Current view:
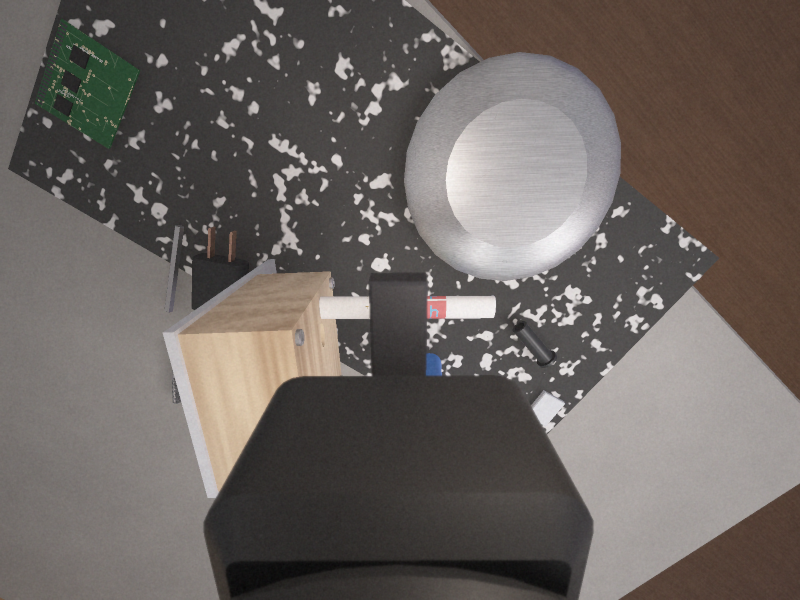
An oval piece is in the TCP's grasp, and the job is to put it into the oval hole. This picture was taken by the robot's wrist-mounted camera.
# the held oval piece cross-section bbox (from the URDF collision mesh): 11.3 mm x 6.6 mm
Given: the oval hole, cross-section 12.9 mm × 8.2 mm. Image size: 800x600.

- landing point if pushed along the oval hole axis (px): (319, 307)

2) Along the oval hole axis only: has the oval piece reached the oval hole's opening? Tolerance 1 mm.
yes
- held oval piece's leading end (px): (320, 307)
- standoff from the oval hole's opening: 0 mm

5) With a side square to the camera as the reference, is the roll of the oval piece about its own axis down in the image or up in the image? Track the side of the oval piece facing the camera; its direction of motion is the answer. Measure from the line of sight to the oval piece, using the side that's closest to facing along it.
down

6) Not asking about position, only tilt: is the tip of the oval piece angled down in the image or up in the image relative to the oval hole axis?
up
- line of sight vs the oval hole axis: 78 degrees
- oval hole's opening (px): (322, 334)

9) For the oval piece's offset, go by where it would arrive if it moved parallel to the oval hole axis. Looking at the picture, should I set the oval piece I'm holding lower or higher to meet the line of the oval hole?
lower

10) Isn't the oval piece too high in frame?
Yes
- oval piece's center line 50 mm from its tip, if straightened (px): (423, 303)
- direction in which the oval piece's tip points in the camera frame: [-1.00, 0.01, 0.00]
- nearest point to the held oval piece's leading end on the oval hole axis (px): (323, 334)

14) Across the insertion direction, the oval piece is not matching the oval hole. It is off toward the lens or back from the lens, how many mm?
Toward the lens, 5 mm.
